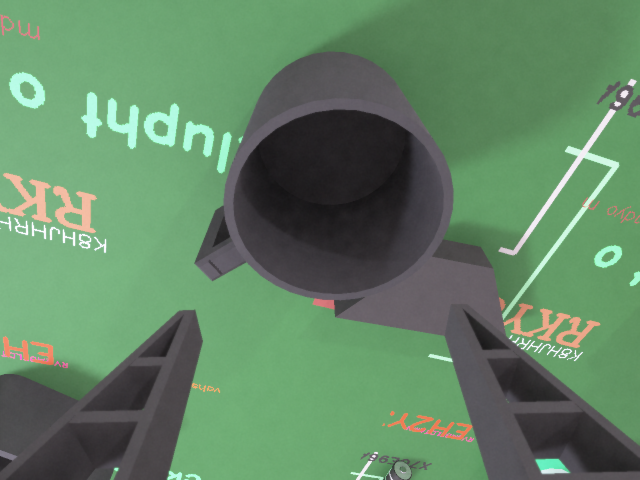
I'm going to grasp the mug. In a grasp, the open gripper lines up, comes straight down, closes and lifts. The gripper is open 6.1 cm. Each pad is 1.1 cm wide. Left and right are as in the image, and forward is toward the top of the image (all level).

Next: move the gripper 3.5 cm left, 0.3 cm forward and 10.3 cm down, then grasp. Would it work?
Yes
